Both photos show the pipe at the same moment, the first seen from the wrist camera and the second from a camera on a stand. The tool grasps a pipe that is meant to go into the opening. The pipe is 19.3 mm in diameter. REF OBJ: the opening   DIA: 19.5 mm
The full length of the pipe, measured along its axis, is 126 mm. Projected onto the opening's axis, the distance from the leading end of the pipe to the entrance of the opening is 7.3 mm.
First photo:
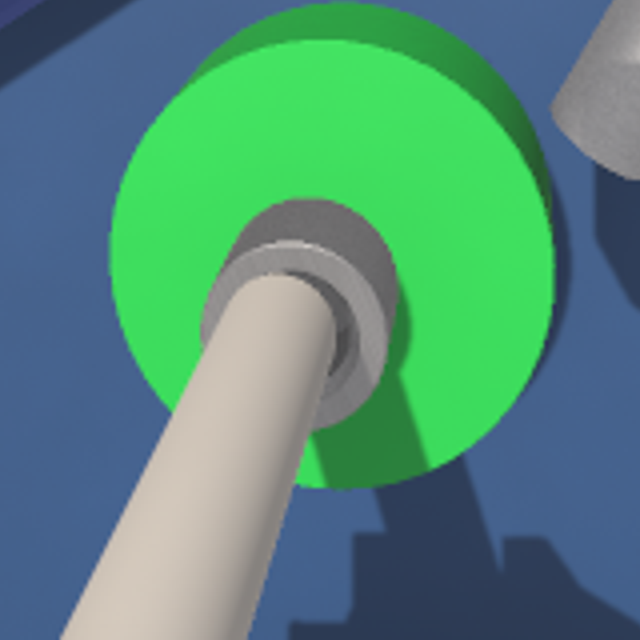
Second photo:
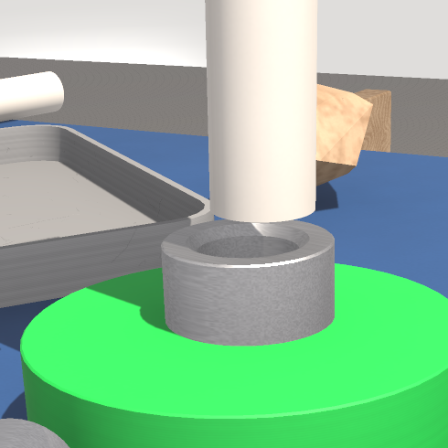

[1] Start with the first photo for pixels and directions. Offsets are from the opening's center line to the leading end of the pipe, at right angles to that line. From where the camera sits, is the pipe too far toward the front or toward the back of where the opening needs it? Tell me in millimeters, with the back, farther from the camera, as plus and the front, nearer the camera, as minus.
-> -5.2 mm

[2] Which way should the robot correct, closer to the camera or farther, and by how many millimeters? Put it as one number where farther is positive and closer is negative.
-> +5.2 mm

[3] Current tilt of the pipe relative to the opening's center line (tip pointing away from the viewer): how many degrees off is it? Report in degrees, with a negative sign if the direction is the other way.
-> 0.5

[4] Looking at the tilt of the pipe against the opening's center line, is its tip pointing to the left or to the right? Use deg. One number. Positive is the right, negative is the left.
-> 1.0

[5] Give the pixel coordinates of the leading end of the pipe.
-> [279, 332]

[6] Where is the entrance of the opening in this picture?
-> [292, 338]

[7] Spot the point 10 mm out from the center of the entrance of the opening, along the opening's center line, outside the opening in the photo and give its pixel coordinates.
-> [278, 379]

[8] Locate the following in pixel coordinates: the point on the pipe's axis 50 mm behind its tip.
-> [169, 608]

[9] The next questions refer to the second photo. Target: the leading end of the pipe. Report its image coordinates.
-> [262, 208]

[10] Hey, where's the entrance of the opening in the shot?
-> [247, 239]

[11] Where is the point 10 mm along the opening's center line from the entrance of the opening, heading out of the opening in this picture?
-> [245, 188]

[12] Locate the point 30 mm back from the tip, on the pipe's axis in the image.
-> [261, 40]

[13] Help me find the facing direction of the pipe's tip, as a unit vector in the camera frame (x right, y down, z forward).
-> [0.03, 0.93, 0.37]

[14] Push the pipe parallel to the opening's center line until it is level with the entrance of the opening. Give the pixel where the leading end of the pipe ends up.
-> [263, 246]

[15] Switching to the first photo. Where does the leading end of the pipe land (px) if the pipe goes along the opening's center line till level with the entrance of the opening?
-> [289, 305]

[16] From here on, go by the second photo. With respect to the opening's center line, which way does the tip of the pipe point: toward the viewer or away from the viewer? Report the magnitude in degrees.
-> Away, 0.4°
